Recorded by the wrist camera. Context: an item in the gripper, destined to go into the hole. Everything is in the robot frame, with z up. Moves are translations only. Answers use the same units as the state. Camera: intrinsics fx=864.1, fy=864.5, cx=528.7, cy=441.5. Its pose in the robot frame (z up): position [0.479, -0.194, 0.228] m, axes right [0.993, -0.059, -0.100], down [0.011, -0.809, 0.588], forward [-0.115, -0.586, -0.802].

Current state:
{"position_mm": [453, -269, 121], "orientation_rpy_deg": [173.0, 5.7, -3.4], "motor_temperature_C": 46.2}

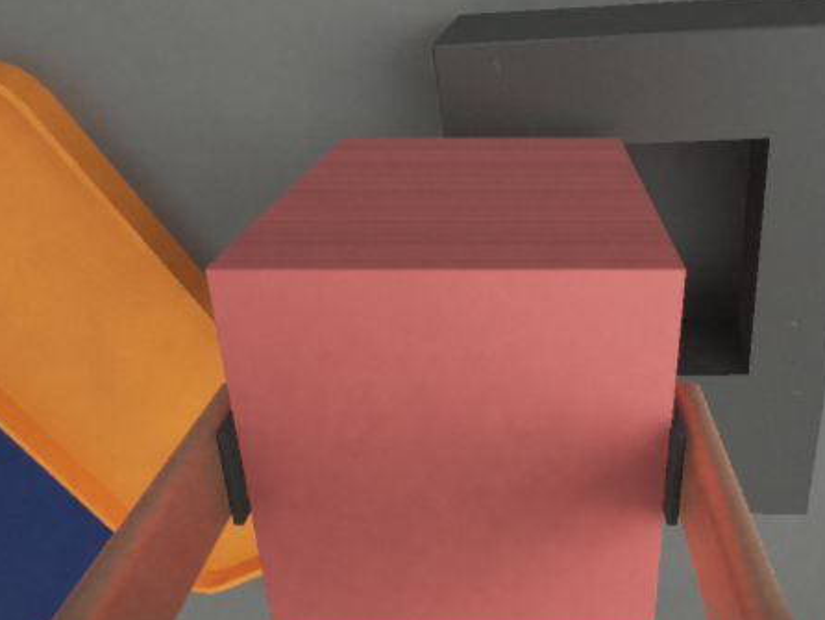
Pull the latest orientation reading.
[173.0, 5.7, -3.4]
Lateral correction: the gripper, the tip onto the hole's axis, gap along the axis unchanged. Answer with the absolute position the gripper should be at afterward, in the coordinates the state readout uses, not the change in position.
[486, -275, 121]
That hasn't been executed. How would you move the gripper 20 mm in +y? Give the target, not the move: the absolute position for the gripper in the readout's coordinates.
[453, -249, 121]
